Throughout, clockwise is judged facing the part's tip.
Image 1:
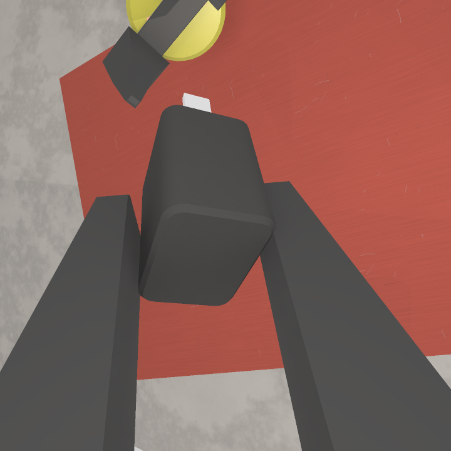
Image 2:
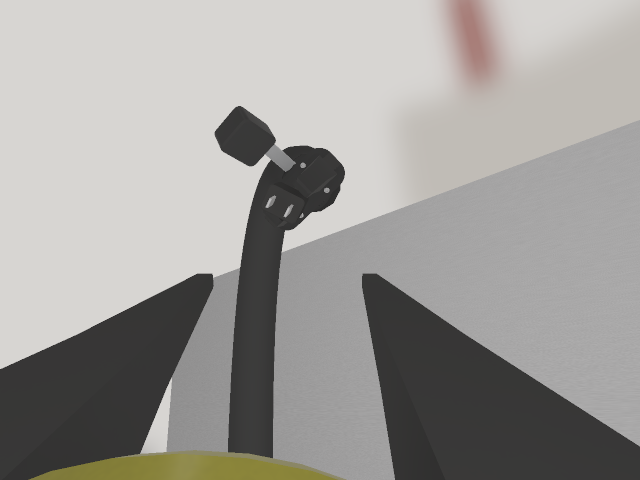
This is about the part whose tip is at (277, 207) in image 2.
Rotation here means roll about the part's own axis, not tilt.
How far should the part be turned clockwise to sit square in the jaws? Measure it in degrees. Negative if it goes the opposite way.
20

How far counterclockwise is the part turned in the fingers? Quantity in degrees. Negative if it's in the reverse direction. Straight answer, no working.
20

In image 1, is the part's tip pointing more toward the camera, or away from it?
away

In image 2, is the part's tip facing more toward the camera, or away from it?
toward
